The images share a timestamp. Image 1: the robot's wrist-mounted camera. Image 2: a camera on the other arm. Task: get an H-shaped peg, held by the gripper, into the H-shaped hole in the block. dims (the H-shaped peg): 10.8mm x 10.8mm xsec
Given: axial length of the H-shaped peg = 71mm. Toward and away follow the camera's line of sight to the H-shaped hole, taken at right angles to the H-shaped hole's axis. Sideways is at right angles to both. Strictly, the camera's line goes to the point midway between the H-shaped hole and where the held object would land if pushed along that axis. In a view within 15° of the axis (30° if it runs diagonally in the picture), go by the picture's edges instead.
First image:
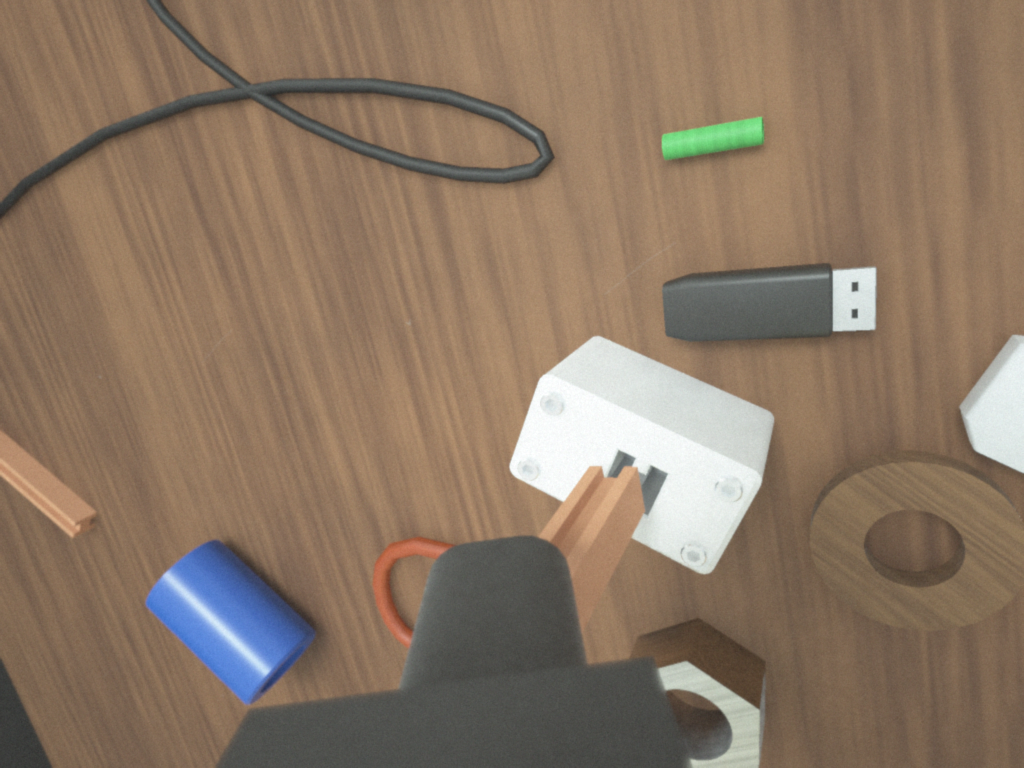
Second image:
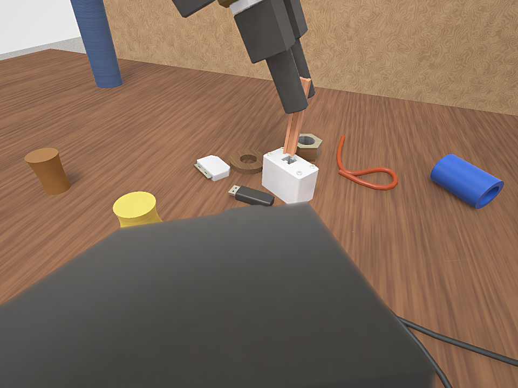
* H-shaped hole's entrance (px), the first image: [632, 483]
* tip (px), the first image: [617, 488]
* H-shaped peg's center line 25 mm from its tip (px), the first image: [575, 556]
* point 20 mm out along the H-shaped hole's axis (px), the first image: [607, 525]
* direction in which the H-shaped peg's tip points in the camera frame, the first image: [0.44, -0.39, 0.81]
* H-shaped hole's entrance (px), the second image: [289, 159]
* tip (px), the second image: [289, 152]
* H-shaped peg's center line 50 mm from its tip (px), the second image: [299, 103]
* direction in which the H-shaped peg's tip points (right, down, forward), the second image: [-0.12, 0.81, 0.57]
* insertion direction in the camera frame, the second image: [-0.04, 0.78, 0.63]
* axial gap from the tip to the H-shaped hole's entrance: 10.3 mm
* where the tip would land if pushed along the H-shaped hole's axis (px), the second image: [288, 161]
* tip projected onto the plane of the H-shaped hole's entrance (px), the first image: [629, 468]
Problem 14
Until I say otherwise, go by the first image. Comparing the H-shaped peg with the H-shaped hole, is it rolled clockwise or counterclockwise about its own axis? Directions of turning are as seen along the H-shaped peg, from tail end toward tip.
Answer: counterclockwise
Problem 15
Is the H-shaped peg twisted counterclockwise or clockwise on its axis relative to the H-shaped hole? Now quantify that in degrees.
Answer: counterclockwise, 29 degrees
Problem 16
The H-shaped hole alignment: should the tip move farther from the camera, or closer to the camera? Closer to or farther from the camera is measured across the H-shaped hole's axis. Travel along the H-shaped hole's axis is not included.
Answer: farther
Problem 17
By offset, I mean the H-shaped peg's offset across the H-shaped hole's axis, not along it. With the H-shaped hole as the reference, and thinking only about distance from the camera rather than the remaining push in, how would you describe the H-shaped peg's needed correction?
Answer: Further from the camera
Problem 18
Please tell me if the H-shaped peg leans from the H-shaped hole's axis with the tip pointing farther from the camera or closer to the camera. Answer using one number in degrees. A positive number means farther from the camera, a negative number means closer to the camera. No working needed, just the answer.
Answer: -5
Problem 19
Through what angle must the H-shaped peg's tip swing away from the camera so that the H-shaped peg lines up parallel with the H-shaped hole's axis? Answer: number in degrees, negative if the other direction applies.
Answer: 5
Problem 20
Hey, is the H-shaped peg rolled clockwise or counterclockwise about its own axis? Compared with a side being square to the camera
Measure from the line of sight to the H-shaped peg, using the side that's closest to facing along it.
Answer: counterclockwise
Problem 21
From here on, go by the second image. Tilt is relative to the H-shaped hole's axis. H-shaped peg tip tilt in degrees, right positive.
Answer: -4
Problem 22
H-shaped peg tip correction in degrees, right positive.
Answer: 4
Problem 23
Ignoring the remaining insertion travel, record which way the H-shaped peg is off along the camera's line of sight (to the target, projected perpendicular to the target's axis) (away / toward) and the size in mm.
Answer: Toward, 3.8 mm
